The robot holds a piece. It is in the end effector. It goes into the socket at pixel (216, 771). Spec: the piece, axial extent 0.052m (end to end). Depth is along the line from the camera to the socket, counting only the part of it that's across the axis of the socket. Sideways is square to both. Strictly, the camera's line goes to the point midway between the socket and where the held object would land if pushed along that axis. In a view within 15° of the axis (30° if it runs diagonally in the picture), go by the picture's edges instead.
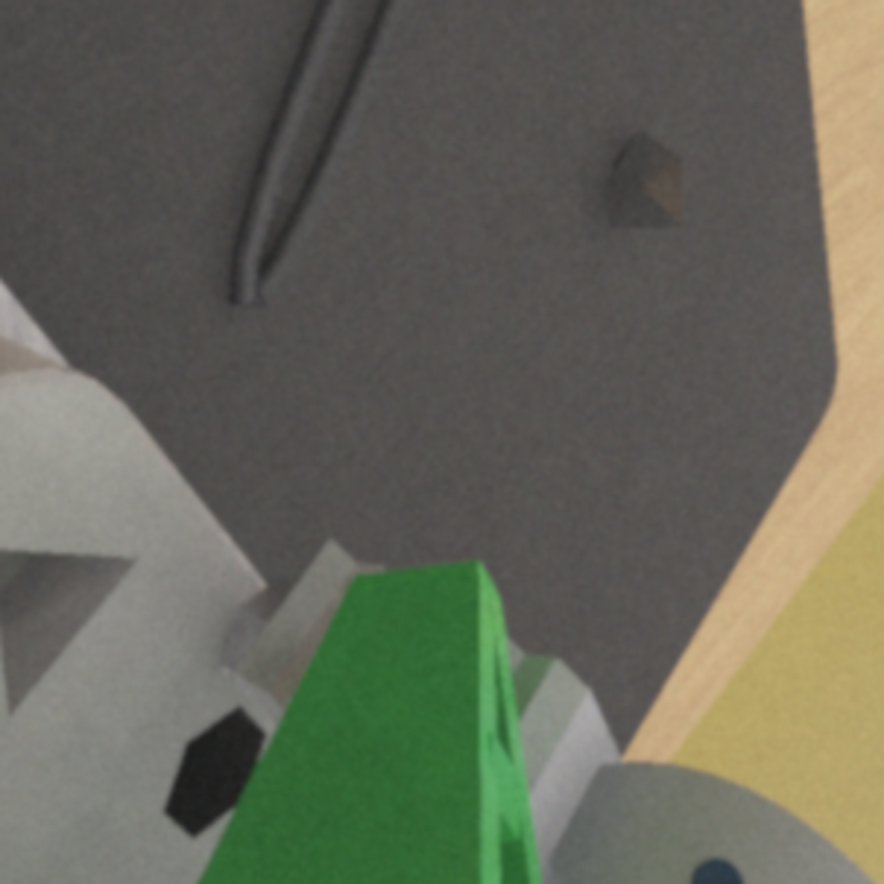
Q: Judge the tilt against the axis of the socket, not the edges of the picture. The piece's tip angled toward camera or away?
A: toward
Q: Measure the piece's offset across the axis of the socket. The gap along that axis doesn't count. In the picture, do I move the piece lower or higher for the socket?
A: Move it lower in the picture.
